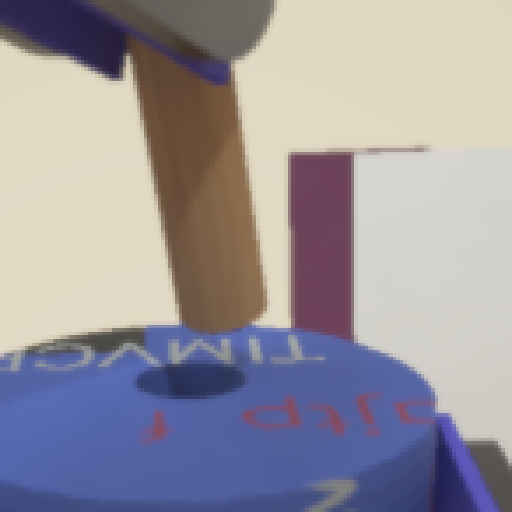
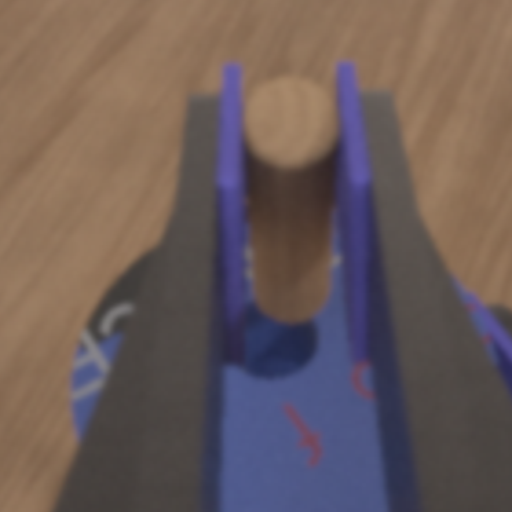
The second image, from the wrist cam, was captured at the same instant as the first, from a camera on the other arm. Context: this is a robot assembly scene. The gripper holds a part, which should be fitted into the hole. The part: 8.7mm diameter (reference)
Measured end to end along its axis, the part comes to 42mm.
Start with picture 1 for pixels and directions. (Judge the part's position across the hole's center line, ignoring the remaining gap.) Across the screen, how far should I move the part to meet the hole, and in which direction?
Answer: 3.3 mm to the left
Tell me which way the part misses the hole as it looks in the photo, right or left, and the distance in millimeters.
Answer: Right, 3.3 millimeters
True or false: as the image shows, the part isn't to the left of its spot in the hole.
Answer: True
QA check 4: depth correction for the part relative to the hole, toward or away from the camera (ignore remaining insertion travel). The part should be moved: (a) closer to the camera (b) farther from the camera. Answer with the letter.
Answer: a
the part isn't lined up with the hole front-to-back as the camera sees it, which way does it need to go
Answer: forward, toward the camera
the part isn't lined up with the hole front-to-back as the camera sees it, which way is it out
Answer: back, away from the camera
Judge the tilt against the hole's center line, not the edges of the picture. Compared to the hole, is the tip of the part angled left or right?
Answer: Right.
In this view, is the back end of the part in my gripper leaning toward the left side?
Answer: Yes
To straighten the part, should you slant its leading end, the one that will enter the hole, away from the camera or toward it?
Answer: toward
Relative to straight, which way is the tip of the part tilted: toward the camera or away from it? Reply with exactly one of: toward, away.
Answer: away
